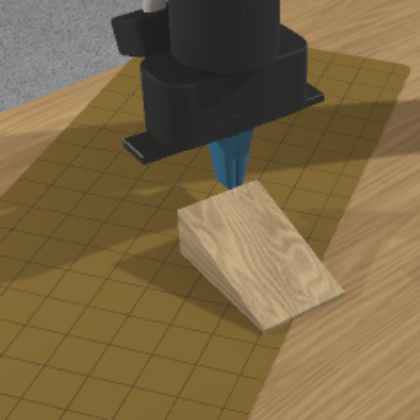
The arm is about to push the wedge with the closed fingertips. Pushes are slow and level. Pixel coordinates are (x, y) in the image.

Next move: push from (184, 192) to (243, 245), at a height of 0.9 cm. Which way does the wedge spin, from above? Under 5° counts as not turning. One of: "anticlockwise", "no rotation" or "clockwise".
no rotation
